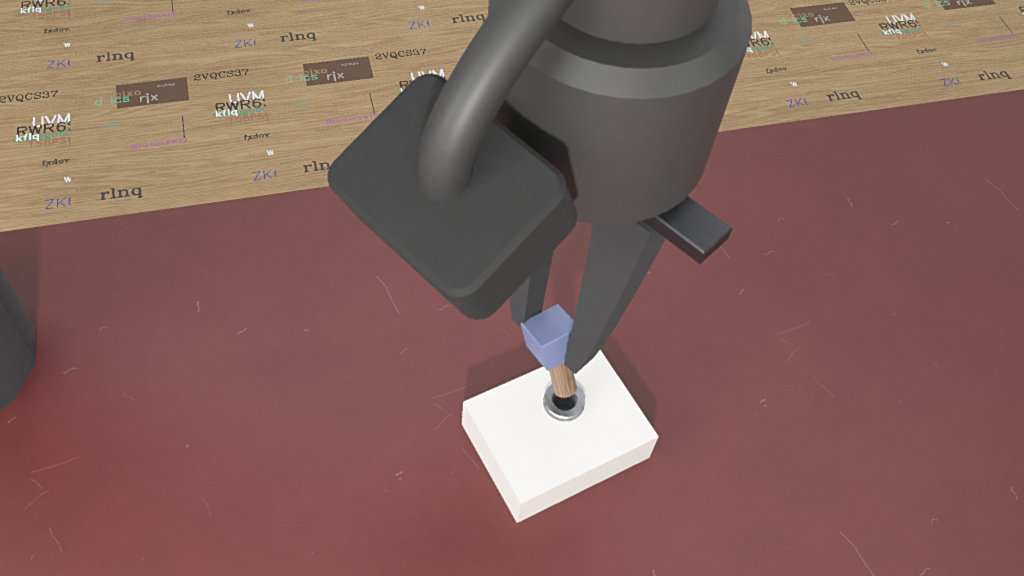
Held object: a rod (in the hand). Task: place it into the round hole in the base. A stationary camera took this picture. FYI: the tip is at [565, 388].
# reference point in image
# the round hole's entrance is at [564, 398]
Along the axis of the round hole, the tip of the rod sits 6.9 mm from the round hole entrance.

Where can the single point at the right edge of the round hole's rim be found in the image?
[576, 402]

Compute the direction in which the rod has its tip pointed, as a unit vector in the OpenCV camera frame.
[0.20, 0.73, 0.65]

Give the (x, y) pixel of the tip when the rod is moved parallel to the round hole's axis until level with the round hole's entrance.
[563, 396]

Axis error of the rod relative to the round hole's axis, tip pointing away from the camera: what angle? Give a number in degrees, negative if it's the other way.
-9

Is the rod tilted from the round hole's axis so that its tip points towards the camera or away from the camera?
Towards

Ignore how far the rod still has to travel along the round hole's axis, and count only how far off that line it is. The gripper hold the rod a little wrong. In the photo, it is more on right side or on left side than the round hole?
Left side

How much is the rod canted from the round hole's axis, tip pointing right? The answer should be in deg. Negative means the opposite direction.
18

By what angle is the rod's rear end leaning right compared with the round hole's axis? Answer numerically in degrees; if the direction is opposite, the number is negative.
-18

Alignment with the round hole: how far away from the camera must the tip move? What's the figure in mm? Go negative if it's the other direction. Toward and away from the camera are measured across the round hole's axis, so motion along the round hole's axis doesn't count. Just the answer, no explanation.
-0.9

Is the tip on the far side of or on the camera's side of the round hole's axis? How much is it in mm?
0.9 mm to the far side

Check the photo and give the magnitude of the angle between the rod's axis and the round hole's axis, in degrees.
21
